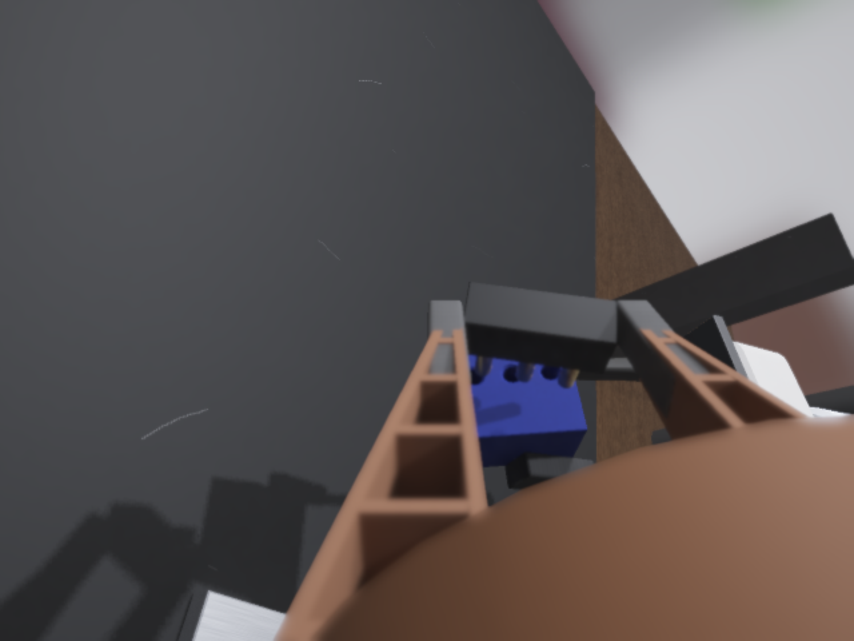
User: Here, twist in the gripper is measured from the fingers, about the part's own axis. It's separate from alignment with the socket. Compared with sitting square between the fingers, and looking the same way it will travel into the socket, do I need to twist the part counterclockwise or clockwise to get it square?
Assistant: counterclockwise

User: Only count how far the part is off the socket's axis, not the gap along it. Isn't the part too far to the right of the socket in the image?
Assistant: Yes

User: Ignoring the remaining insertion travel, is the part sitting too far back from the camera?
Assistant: No.

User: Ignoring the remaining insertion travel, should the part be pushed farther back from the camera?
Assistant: Yes.

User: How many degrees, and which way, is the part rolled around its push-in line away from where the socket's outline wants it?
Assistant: 14° clockwise.

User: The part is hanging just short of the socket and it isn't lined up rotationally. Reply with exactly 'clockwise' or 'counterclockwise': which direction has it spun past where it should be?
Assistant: clockwise

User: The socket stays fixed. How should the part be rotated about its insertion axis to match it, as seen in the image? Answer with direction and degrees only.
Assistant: counterclockwise 14 degrees
